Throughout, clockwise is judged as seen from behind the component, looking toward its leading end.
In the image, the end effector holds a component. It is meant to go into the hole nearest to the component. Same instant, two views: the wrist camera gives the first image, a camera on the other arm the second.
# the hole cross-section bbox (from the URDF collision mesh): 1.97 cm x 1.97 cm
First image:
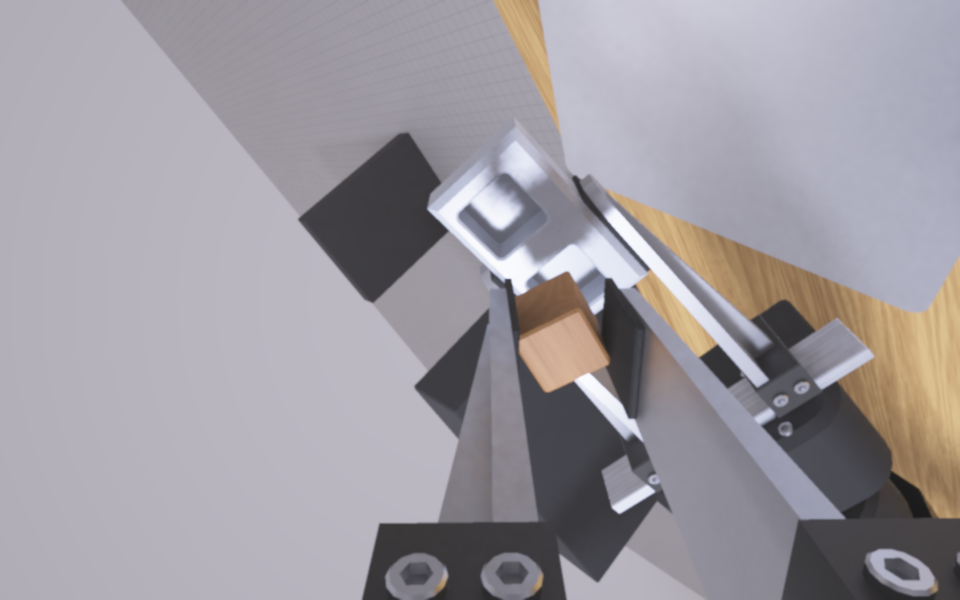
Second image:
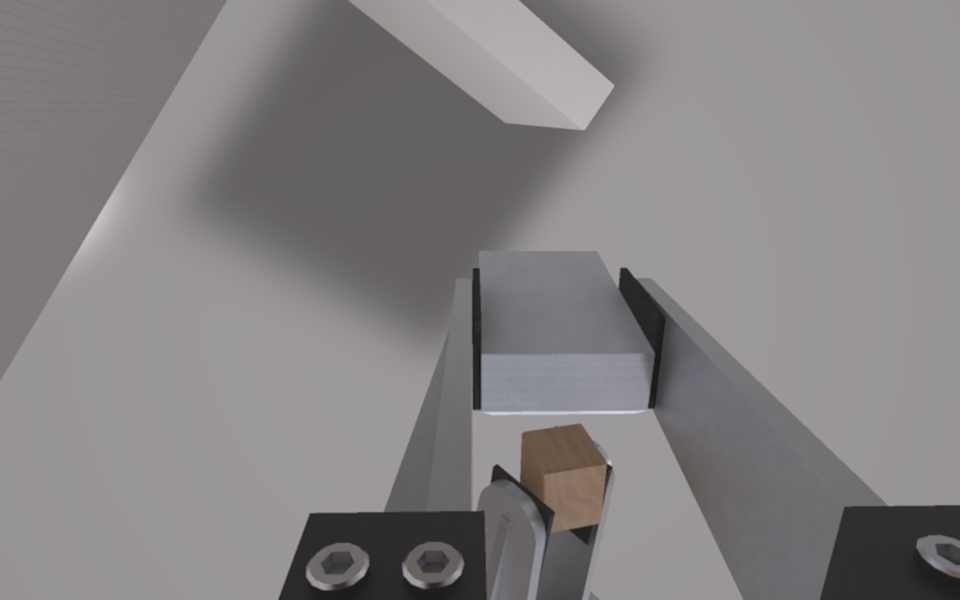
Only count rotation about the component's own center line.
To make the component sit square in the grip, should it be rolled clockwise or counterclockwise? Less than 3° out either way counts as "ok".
Clockwise
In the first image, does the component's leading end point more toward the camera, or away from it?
Away
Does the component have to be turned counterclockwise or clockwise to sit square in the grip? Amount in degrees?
30° clockwise
